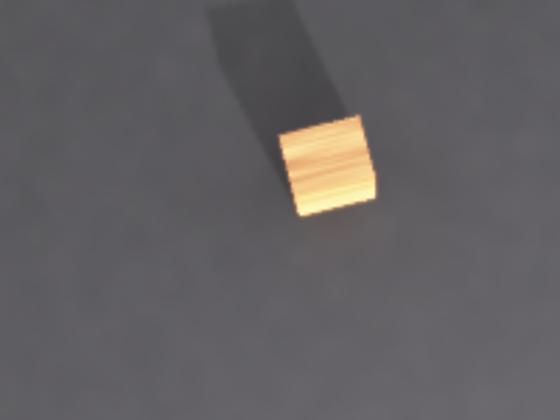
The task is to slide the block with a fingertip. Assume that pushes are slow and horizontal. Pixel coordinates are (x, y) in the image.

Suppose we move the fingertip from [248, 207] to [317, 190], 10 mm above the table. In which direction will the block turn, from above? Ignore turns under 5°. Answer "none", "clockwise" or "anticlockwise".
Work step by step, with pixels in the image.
In the image, it goes mostly right.
The center of mass is at [328, 167]. Projected to the push's height, it's at [329, 171].
The push's line passes below the center of mass.
Pushing right, below the center of mass, turns it counterclockwise.
Answer: anticlockwise
